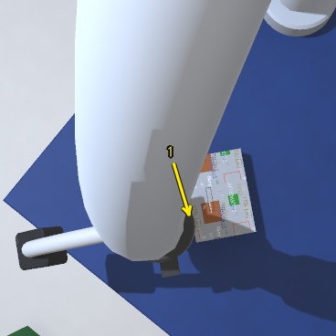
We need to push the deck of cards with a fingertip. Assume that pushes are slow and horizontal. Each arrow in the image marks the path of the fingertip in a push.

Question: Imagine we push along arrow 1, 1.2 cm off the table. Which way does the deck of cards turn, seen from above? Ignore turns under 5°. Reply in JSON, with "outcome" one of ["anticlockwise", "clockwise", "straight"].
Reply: {"outcome": "straight"}
